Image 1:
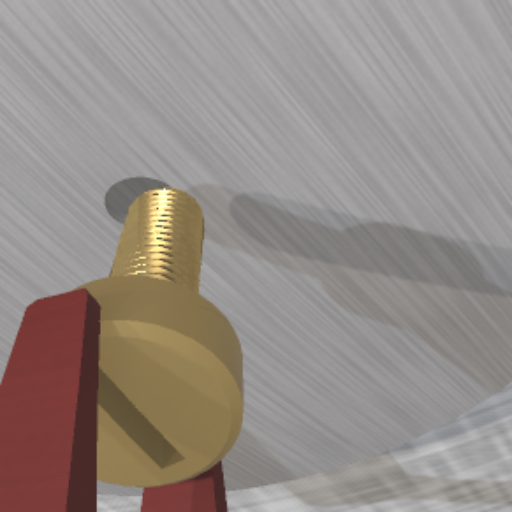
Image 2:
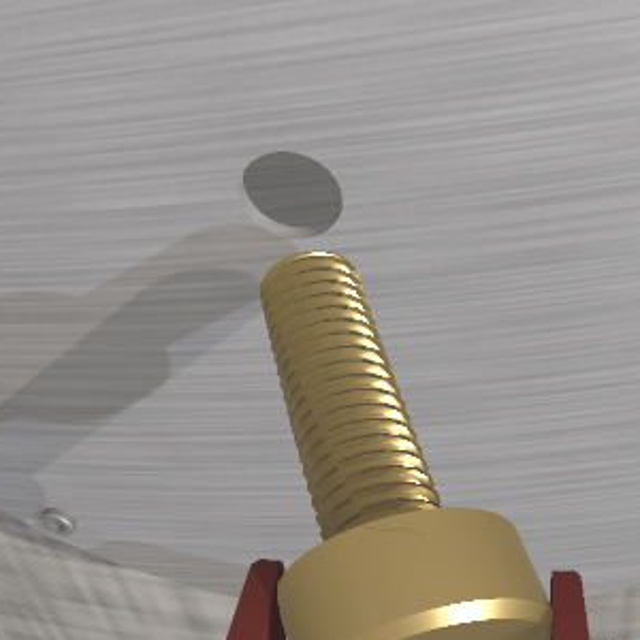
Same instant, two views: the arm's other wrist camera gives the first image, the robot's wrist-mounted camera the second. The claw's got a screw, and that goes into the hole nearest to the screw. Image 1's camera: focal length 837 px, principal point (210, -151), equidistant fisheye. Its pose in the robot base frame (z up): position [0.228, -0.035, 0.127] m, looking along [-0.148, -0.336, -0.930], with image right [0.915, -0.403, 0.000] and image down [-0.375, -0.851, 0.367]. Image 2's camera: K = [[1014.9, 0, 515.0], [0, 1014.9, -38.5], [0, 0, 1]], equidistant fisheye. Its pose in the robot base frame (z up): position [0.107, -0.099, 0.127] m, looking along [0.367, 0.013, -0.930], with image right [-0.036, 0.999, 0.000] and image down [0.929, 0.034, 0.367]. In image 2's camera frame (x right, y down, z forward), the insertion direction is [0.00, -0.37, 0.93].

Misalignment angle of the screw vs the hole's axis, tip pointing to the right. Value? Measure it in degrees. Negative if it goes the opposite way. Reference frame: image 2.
-22
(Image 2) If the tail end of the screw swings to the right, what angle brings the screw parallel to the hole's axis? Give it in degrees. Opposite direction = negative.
-22
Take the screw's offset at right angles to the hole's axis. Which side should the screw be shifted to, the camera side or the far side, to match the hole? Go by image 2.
The camera side, 5 mm.
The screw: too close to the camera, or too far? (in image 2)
Too far
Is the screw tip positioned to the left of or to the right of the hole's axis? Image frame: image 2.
right
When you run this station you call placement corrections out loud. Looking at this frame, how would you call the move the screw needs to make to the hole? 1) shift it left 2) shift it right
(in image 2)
1
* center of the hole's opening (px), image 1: (142, 204)
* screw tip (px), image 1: (166, 220)
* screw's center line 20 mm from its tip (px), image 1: (154, 283)
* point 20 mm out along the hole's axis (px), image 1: (134, 298)
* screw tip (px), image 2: (308, 284)
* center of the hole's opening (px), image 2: (290, 196)
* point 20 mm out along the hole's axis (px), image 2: (254, 305)
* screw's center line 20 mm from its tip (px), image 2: (349, 421)
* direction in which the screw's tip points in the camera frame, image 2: [-0.35, -0.47, 0.81]
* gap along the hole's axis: 0.009 m
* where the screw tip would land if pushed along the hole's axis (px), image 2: (320, 239)
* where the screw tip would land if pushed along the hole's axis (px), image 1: (168, 181)
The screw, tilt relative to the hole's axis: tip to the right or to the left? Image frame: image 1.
right
